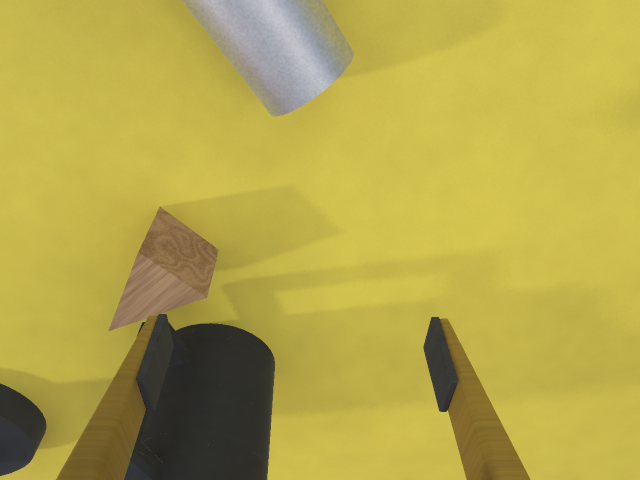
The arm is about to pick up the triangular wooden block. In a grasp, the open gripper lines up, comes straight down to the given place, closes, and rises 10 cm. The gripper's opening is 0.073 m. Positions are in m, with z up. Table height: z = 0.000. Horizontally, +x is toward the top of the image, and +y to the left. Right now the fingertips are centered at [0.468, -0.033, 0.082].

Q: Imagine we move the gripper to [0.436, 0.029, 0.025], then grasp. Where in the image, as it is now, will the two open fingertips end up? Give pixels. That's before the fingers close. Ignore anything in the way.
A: [70, 279] and [244, 281]

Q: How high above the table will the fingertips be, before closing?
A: 0.025 m

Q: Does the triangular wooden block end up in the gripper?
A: Yes.

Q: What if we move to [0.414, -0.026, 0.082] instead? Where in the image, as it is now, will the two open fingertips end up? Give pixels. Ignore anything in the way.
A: [182, 433] and [387, 433]

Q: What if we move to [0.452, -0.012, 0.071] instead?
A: [123, 336] and [349, 338]
